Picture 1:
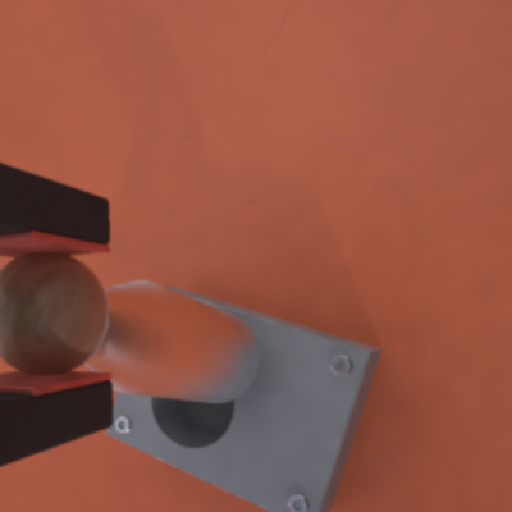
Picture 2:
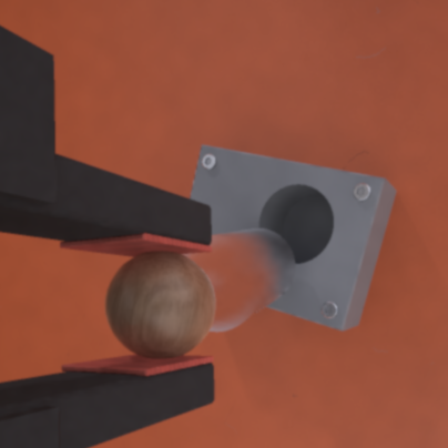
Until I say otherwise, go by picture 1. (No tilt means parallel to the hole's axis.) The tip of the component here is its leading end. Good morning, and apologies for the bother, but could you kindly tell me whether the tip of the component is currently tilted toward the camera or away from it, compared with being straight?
Toward
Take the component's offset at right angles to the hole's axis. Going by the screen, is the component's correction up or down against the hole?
The correction is down on the screen.
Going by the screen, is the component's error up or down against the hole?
The error is up on the screen.
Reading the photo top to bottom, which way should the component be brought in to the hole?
Toward the bottom
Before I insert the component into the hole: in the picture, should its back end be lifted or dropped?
Dropped
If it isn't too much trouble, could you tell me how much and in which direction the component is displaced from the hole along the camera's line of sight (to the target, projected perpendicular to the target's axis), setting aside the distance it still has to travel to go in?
13 mm toward the camera
